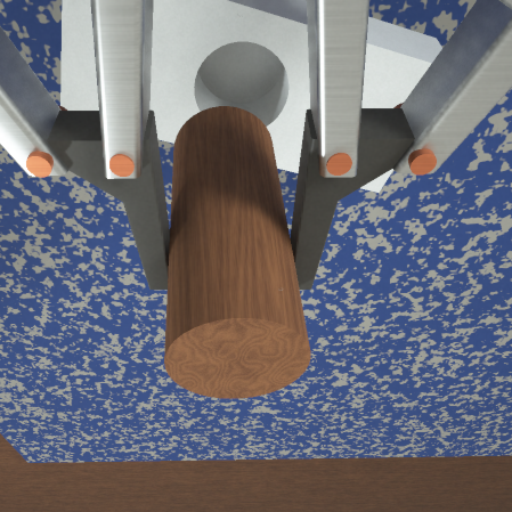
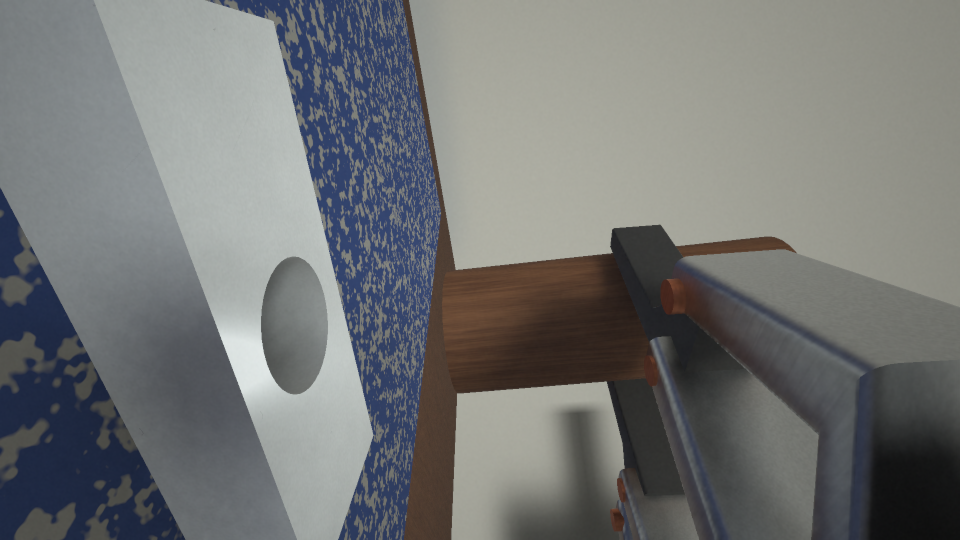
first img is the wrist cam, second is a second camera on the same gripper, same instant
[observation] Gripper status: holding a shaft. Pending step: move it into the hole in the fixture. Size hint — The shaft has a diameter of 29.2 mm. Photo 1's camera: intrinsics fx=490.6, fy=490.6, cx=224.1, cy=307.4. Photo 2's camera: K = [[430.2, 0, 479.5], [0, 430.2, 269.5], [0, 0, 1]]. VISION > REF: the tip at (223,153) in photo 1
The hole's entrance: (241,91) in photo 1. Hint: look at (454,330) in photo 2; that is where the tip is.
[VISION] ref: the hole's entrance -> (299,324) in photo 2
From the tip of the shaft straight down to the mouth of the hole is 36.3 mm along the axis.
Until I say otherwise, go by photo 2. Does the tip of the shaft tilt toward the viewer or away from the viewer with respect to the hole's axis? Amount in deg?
2° away
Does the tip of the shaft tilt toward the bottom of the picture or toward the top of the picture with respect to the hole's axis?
down
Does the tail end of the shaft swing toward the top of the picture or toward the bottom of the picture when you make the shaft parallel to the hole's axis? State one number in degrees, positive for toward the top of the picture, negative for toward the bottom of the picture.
-2
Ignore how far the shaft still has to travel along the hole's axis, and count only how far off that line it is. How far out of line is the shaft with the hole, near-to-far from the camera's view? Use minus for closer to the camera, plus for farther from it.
+4 mm
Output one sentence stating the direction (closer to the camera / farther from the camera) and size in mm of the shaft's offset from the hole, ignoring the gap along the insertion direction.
The shaft is 4 mm farther from the camera.
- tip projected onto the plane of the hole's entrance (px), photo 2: (308,340)
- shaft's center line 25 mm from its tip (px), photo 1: (227,208)
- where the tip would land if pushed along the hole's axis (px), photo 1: (224,91)
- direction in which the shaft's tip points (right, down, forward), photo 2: [-0.99, 0.11, 0.09]
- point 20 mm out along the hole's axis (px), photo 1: (242,122)
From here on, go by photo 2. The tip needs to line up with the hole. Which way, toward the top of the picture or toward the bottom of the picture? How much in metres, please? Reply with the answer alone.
0.004 m up
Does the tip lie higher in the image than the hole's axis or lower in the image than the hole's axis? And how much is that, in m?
0.004 m lower
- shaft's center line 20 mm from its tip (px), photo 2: (537,323)
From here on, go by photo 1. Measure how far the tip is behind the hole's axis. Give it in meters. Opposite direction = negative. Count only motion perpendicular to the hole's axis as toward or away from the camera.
0.000
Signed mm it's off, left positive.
6 mm
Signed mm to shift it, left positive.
-6 mm
